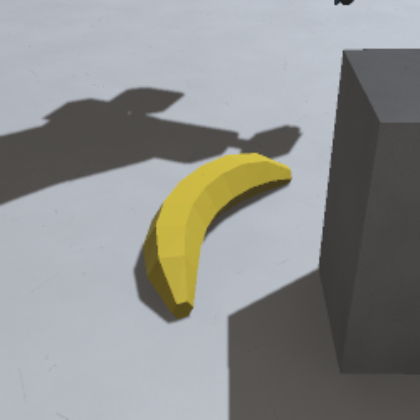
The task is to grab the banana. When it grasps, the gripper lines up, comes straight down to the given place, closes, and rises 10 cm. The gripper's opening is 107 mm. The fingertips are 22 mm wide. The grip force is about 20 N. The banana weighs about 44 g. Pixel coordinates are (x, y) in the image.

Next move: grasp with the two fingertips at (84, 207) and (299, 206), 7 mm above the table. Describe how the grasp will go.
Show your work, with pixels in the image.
Way in: clear.
The fingers overlap it by 16 mm from their tips.
Width at the pads: 38 mm
Once gripped, the pads press on it head-on.
Weight: about 44 g
Center of mass: (204, 209), 9 mm horizontally from the middle of where it's gripped
The pads can hold that.
Answer: It's held firmly, and lifts cleanly.
